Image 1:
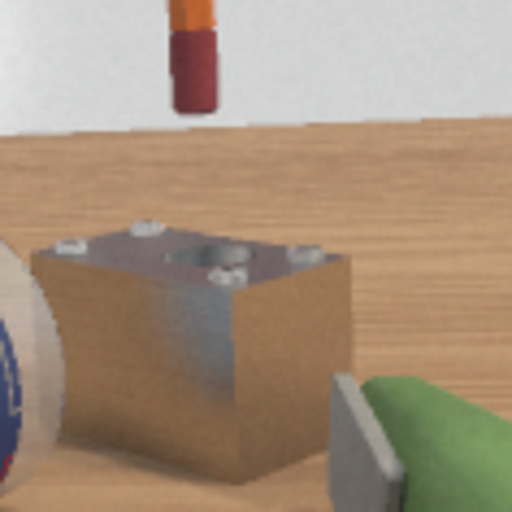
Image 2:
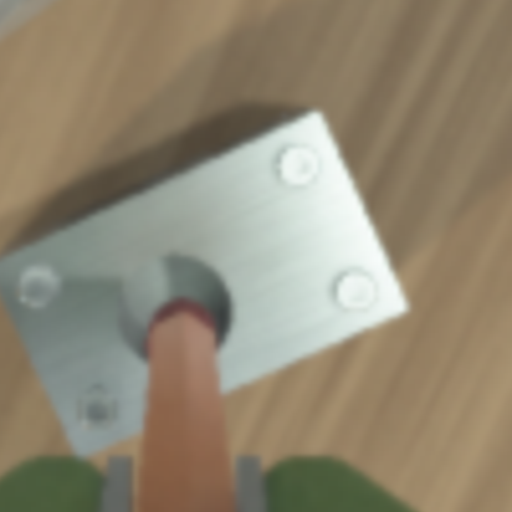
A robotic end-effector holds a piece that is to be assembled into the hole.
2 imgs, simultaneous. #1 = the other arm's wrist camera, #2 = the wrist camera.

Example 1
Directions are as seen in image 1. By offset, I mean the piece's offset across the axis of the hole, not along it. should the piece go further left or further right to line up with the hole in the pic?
further right
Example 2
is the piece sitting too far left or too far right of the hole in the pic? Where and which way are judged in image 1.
too far left
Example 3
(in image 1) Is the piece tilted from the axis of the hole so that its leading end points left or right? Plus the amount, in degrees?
0°
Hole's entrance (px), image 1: [209, 255]
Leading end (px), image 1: [196, 113]
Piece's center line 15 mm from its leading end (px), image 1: [192, 25]
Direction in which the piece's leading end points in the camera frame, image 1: [0.06, 0.97, 0.22]
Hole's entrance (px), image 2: [175, 312]
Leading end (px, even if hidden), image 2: [181, 329]
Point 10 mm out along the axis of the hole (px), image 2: [174, 322]
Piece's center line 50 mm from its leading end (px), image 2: [182, 397]
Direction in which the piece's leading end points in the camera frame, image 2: [0.00, -0.14, 0.99]
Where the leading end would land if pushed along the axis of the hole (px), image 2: [181, 305]
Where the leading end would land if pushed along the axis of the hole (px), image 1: [201, 255]
